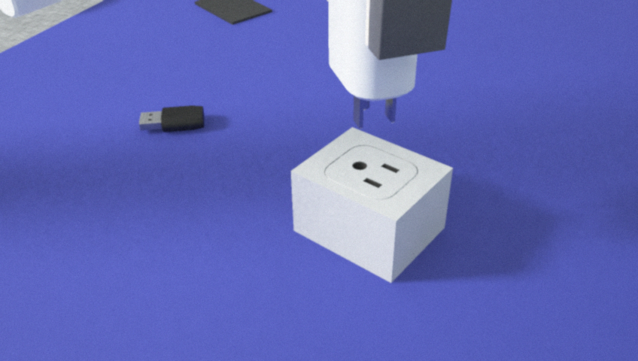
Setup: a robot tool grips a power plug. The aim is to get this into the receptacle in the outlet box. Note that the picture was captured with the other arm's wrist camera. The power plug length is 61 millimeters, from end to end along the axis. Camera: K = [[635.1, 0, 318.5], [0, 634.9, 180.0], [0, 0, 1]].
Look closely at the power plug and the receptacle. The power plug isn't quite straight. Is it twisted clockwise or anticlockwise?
clockwise

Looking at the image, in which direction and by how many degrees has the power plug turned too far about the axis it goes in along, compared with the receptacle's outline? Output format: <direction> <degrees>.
clockwise 34

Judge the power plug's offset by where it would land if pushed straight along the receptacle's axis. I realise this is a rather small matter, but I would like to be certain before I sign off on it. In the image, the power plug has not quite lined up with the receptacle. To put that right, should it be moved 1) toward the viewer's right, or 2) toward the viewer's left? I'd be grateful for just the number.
1

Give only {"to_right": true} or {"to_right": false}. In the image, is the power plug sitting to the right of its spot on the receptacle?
{"to_right": false}

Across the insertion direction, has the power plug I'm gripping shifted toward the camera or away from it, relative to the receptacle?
It has shifted toward the camera.
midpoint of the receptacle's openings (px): (371, 170)
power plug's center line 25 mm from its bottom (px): (371, 54)
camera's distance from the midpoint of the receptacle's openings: 26.2 cm
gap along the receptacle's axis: 29.3 mm
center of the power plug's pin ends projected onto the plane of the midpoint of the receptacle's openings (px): (366, 177)
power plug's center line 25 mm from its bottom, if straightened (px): (371, 54)
